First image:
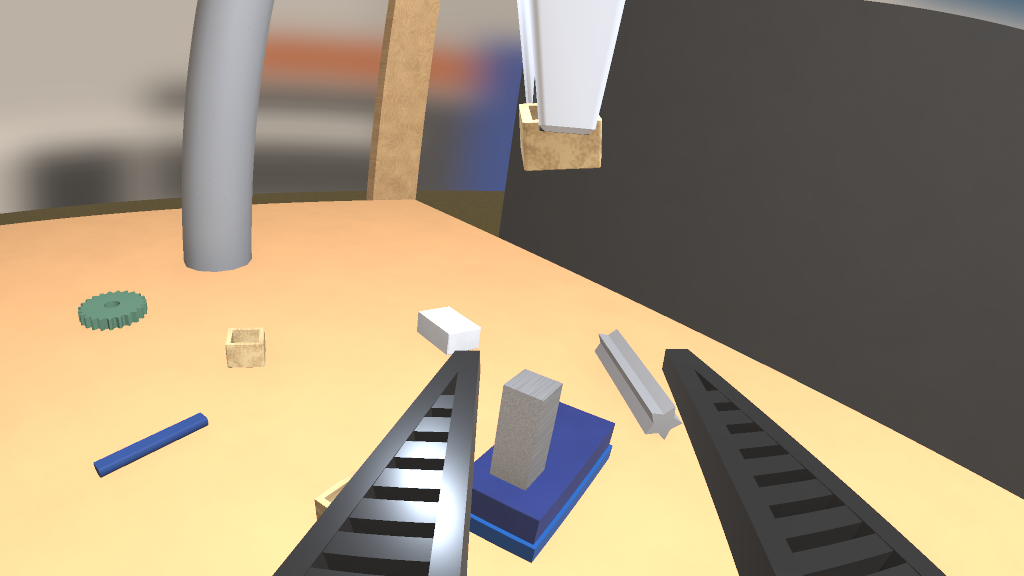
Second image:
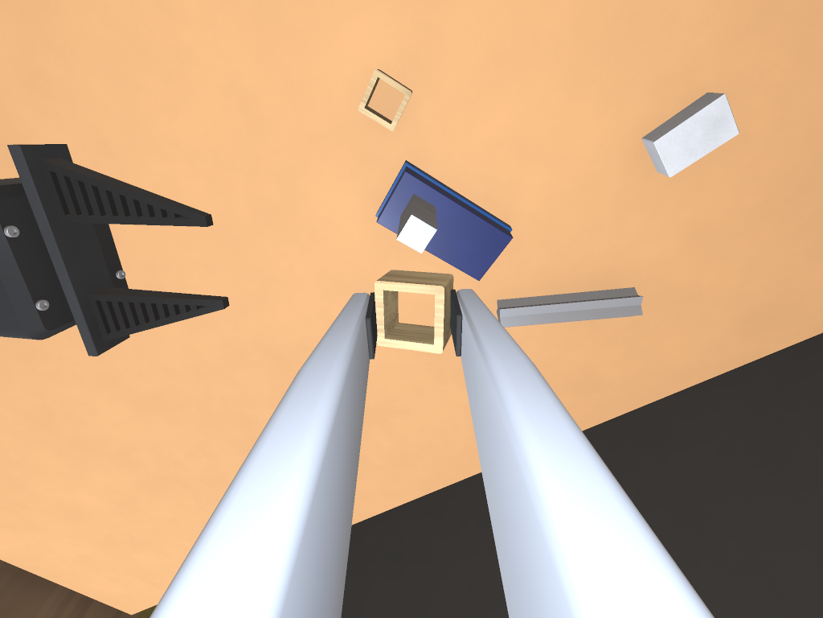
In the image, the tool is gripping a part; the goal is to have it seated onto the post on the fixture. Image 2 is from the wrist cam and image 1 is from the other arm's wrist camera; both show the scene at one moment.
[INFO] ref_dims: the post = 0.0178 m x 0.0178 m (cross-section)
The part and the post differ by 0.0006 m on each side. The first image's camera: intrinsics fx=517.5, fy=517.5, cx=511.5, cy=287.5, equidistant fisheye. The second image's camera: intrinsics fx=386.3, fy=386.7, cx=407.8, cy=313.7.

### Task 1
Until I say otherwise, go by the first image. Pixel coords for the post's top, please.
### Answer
[533, 384]
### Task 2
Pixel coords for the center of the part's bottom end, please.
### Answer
[558, 156]
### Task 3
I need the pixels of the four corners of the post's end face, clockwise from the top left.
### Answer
[503, 384], [525, 368], [563, 383], [543, 401]
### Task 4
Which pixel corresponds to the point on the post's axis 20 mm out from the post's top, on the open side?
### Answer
[542, 339]
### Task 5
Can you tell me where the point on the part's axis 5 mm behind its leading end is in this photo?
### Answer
[558, 143]
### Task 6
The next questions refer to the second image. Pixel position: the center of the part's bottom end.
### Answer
[420, 302]
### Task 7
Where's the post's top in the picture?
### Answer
[416, 234]
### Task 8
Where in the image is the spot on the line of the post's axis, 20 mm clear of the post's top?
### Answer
[415, 247]
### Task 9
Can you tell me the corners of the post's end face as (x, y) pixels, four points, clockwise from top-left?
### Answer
[411, 214], [437, 229], [421, 253], [396, 239]
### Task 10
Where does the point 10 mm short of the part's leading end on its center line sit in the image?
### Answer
[413, 311]
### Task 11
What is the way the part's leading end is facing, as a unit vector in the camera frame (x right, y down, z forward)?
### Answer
[0.29, -0.34, 0.89]
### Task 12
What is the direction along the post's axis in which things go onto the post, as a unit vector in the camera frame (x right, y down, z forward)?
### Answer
[0.04, -0.53, 0.85]
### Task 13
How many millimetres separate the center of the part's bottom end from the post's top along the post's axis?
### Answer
88.5 mm
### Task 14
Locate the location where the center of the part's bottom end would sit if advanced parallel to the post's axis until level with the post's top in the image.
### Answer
[422, 227]
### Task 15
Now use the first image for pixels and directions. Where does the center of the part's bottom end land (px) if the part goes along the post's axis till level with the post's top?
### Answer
[522, 378]
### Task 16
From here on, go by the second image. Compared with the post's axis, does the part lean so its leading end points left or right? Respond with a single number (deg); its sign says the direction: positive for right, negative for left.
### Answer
15.1
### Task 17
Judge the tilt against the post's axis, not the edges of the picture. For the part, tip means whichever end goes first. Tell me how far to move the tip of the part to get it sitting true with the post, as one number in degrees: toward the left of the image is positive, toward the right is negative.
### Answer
15.1°
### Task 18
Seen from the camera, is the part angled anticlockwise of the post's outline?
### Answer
Yes
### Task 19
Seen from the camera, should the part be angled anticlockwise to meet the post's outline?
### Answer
No
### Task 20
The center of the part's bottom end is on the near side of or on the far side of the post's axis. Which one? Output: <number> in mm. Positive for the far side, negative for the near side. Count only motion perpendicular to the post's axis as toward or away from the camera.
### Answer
-4.6
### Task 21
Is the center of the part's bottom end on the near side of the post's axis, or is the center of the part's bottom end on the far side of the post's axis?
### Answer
Near side
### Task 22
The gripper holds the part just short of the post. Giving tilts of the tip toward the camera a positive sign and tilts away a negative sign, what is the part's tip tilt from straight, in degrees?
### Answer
-10.5°
